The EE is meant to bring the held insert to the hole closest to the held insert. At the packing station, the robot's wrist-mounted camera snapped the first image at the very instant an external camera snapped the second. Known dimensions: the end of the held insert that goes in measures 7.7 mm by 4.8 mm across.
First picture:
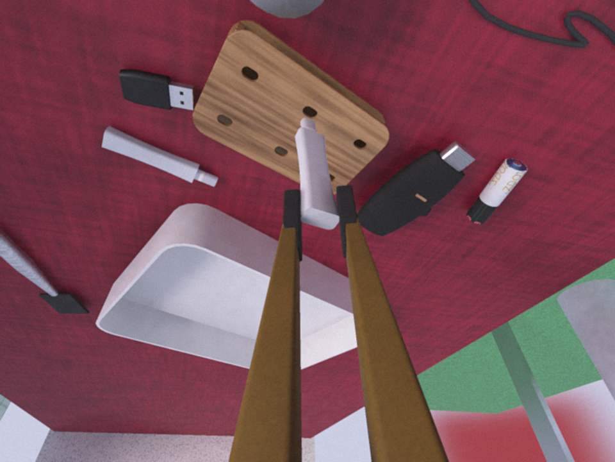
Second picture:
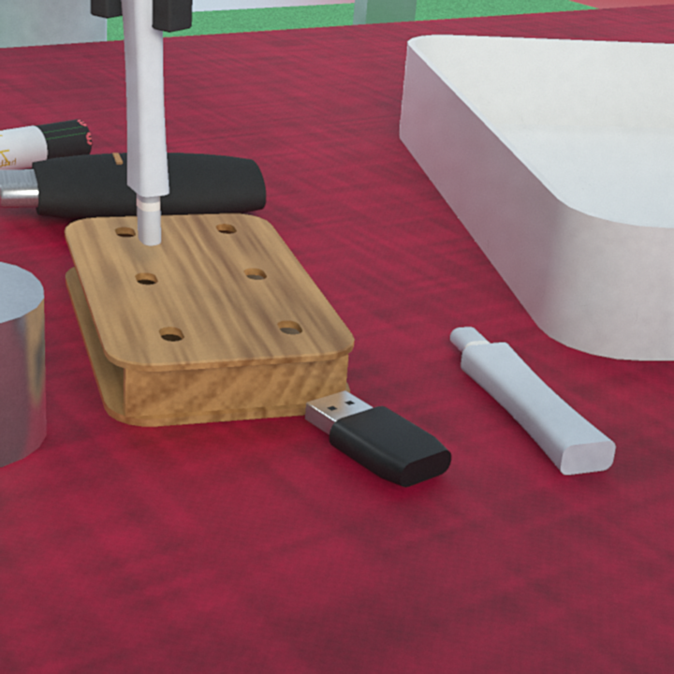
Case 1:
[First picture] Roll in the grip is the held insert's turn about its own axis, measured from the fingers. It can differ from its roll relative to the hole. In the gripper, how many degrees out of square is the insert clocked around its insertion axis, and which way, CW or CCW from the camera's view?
30° CW
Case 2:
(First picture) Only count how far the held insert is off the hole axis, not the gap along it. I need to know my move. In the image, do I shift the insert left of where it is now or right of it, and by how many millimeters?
Right of it, 1.3 mm
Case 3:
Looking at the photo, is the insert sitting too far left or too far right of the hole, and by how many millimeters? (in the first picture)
Too far left, 1.3 mm
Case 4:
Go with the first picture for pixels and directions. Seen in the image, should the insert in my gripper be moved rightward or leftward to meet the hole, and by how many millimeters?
Rightward, 1.3 mm
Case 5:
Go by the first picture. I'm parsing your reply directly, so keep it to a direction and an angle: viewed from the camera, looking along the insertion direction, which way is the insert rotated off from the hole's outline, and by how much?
counterclockwise 10°
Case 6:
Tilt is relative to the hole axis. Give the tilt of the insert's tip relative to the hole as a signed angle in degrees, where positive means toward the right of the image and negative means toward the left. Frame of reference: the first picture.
-2°
